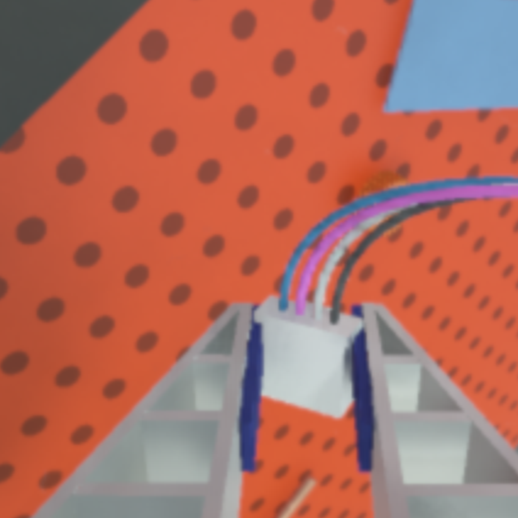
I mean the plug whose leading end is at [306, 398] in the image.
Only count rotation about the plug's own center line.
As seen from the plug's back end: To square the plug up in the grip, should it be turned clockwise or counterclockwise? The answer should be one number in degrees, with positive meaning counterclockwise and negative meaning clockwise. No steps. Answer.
25
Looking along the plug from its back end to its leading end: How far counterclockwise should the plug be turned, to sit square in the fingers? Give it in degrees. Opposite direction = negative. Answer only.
25
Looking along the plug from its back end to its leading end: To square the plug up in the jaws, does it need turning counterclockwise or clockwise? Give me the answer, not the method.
counterclockwise
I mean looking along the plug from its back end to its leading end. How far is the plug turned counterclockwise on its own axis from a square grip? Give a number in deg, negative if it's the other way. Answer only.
-25
